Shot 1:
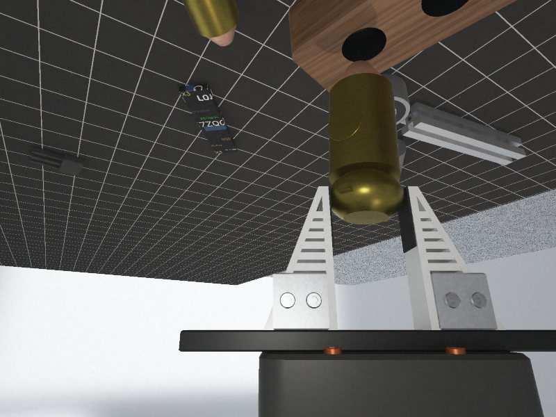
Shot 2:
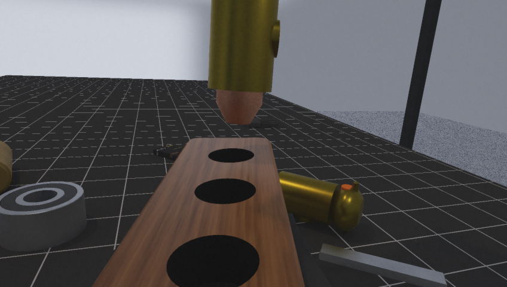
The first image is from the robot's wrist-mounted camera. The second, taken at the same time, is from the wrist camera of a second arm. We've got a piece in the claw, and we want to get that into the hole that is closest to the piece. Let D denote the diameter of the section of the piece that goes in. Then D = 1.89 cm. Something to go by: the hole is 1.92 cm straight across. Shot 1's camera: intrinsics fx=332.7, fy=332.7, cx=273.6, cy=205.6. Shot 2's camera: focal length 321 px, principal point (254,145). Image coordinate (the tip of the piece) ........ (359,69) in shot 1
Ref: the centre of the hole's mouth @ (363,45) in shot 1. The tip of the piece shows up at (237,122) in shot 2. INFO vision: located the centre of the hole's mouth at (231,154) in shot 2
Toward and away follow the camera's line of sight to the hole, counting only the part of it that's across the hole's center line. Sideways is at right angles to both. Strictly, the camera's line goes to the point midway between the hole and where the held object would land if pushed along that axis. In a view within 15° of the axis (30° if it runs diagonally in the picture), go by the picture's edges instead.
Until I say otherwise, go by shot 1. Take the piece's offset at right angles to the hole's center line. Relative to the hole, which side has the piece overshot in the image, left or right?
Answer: Left
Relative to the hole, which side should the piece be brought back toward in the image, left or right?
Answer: Right
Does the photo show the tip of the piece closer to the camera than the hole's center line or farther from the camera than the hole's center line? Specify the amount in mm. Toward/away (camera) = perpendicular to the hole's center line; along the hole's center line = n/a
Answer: 1.8 mm closer
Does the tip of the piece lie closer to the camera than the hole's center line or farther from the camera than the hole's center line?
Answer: closer
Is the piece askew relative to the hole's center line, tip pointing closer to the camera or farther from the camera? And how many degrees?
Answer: 2° farther
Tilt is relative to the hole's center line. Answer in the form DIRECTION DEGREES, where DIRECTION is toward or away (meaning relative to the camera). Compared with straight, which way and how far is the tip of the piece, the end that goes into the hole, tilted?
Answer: away 2
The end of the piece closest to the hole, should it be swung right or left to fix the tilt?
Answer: It should be swung left.
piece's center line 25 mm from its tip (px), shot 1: (361,119)
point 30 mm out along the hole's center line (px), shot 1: (374,102)
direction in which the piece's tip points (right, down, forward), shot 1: [0.05, -0.94, 0.34]
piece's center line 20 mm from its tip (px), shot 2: (240,73)
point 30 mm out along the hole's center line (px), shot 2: (229,82)
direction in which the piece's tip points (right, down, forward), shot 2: [-0.07, 0.97, 0.21]
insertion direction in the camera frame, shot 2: [0.00, 0.96, 0.29]
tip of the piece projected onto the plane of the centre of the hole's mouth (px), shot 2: (238,152)
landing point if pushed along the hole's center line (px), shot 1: (355,45)
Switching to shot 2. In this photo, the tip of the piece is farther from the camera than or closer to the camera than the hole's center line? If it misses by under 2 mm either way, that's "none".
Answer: farther
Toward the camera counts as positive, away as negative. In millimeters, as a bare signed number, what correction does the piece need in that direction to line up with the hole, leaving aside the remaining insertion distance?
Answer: 2.6
